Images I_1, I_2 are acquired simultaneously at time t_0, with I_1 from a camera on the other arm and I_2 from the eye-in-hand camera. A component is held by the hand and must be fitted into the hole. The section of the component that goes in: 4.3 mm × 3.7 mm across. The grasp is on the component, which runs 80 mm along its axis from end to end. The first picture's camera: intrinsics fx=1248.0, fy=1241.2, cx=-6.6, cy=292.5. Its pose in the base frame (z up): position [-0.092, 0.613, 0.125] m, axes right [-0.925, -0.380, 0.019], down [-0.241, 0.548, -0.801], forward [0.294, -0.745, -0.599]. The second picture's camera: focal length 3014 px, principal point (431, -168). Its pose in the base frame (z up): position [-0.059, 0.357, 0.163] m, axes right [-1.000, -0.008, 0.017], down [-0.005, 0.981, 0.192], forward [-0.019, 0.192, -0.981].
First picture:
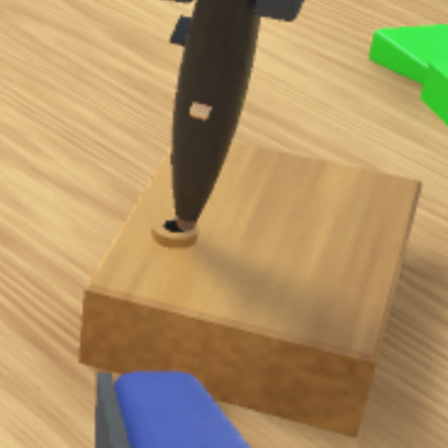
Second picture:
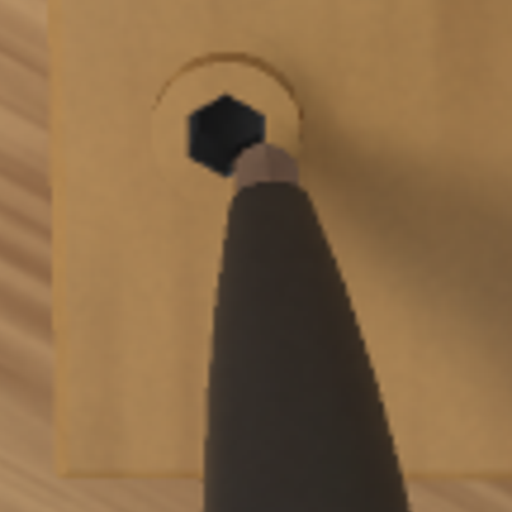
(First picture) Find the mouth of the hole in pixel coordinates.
(175, 226)

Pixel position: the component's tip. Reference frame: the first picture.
(185, 226)

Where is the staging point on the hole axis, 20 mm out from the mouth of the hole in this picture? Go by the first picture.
(186, 137)

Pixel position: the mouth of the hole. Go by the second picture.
(226, 136)

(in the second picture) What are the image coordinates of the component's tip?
(263, 159)

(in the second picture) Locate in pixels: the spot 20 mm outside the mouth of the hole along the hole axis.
(207, 246)

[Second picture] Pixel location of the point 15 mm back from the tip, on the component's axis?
(282, 330)

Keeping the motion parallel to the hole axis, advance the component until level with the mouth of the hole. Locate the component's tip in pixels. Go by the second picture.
(264, 153)

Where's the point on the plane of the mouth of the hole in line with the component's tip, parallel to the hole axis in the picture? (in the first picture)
(185, 231)

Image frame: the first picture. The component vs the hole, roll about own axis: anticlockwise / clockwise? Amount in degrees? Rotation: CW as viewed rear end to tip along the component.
0°

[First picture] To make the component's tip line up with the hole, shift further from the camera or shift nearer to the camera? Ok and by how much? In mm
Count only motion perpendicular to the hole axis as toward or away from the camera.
further, 1 mm

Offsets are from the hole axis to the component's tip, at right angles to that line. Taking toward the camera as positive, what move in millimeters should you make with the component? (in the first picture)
-1 mm

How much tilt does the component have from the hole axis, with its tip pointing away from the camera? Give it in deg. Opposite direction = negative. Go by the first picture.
22

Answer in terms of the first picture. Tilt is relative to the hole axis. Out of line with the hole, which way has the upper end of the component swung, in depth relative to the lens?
Toward the lens

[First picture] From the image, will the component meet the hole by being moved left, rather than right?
Yes

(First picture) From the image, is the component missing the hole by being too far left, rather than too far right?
No

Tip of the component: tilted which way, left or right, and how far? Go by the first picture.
2° to the left

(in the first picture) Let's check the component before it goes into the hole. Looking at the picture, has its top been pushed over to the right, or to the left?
Right
